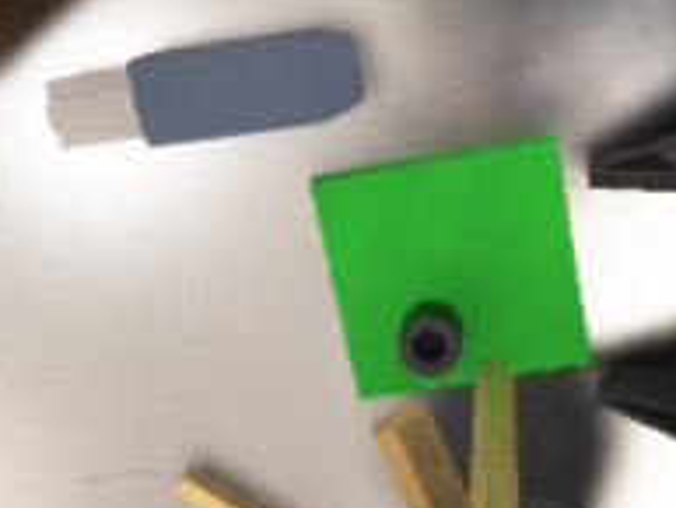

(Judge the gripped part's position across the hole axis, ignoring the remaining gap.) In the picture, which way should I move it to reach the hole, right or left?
left
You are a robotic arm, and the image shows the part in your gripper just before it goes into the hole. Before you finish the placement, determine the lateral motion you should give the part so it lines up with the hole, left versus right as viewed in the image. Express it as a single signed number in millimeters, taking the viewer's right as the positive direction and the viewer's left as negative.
-11.2 mm
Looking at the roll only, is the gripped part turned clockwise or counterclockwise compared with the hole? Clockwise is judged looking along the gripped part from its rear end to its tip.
Counterclockwise
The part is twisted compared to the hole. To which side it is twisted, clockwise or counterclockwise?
Counterclockwise
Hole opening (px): x=429, y=346
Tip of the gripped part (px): x=495, y=371
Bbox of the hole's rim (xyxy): [411, 329, 447, 363]
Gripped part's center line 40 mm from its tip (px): x=494, y=484
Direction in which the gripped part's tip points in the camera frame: [0.01, -0.31, 0.95]
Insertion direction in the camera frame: [0.00, -0.31, 0.95]
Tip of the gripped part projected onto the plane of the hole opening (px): x=494, y=349
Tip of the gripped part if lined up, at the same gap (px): x=426, y=368
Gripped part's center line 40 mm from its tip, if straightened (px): x=496, y=484
